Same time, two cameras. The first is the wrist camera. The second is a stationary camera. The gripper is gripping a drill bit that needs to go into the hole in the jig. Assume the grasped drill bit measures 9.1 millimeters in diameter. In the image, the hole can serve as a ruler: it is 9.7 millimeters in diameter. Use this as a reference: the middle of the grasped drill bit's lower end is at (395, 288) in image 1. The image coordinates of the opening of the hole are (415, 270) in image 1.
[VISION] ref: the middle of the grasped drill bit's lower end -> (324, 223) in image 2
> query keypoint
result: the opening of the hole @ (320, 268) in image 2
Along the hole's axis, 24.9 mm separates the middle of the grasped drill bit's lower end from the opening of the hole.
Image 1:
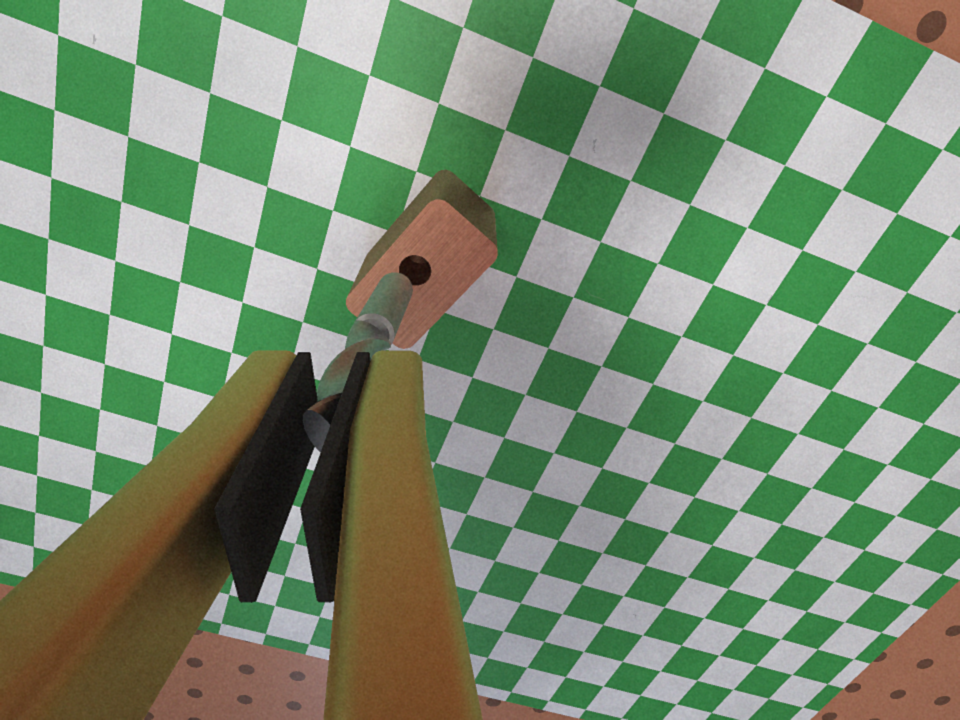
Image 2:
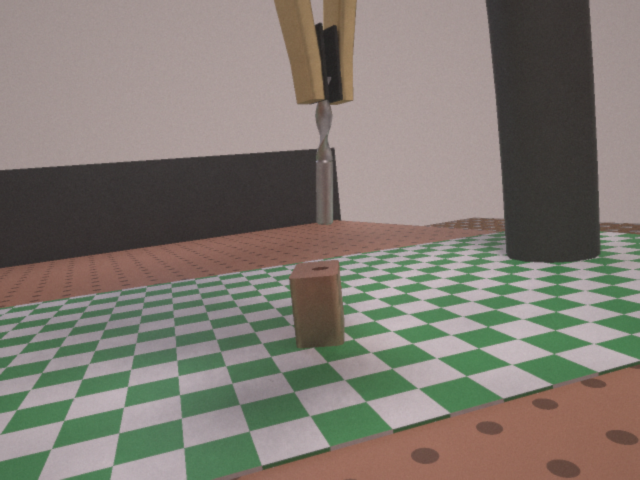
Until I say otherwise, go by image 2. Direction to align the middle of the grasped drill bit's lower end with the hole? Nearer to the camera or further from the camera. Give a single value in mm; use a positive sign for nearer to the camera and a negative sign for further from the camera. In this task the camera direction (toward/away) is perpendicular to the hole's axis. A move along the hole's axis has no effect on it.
-2.1
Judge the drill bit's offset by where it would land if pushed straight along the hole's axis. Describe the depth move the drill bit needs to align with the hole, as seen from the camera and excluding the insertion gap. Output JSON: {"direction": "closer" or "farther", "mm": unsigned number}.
{"direction": "farther", "mm": 2.1}
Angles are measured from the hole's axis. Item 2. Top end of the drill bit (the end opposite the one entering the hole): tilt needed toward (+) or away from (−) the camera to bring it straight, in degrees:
-4°
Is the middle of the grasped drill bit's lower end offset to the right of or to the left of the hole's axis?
Right
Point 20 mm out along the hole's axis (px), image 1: (408, 297)
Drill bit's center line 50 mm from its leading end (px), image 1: (357, 364)
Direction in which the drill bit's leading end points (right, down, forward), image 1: [0.02, -0.39, 0.92]
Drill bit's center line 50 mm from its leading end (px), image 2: (323, 130)
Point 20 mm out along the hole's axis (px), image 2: (316, 233)
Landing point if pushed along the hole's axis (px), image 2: (329, 268)
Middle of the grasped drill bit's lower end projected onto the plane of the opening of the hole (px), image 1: (405, 255)
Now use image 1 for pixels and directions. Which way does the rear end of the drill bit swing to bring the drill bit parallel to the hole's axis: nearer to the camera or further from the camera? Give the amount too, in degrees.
Further, 6°
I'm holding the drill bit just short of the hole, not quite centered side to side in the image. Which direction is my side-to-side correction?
Rightward.
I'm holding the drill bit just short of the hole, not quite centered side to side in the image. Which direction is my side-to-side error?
Leftward.
